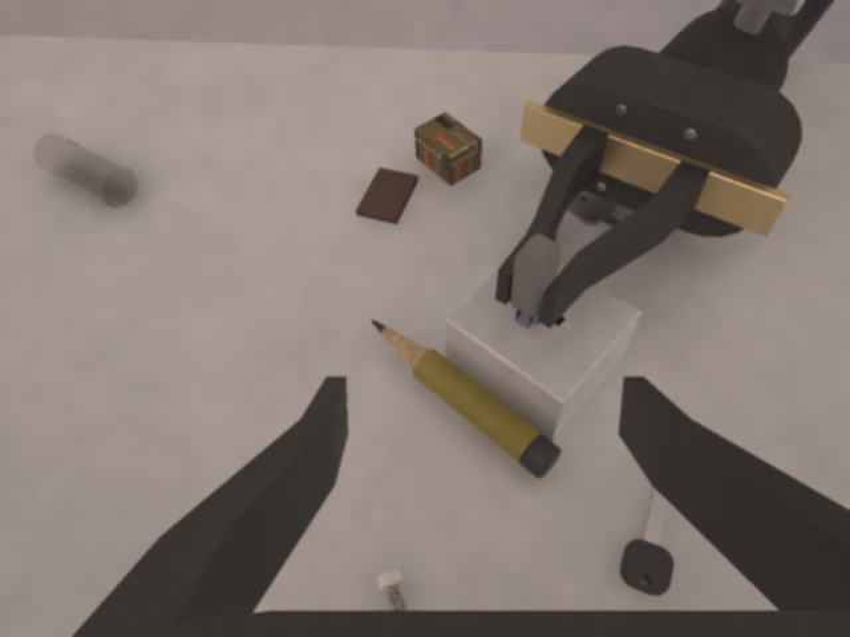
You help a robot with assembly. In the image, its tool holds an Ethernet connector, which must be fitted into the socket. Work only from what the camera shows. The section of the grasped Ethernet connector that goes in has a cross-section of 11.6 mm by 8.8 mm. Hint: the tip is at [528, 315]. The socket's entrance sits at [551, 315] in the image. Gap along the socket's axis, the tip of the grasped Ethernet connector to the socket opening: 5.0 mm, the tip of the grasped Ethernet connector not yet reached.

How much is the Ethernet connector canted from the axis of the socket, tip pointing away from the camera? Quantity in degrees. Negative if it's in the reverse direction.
6
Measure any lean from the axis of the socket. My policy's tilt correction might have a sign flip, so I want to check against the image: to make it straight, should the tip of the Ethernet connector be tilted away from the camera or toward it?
The tip should be tilted toward the camera.
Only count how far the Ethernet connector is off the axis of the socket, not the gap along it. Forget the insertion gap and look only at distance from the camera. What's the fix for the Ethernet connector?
Move it away from the camera.
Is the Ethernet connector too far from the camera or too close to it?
Too close to the camera, by 6.1 mm.
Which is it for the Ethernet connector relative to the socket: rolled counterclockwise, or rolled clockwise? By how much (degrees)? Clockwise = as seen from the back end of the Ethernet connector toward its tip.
Counterclockwise, 5°
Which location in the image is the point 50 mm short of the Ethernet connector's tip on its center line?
[539, 249]
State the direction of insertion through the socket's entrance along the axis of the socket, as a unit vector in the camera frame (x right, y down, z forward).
[0.04, 0.57, 0.82]
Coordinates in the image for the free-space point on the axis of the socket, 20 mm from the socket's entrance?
[557, 288]
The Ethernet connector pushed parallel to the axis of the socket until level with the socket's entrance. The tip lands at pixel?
[527, 322]
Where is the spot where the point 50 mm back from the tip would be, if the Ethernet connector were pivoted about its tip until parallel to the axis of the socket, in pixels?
[541, 239]
